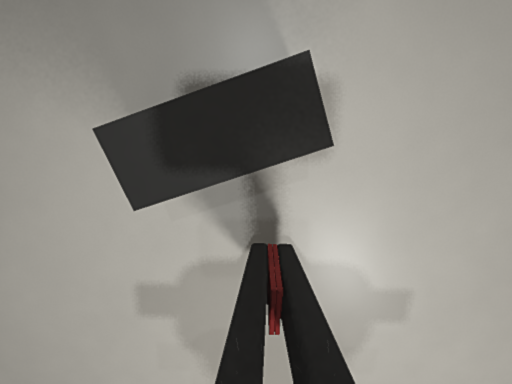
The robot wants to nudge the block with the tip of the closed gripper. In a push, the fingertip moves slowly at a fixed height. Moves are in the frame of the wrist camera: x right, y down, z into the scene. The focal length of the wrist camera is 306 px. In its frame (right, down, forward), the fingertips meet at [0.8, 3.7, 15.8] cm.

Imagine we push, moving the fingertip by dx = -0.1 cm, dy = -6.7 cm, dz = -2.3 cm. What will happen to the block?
It slides, and turns counterclockwise by about 35° (seen from above).

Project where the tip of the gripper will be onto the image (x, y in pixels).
[270, 122]

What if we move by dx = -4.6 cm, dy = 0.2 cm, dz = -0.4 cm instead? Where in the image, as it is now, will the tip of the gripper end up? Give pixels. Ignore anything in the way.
[181, 269]
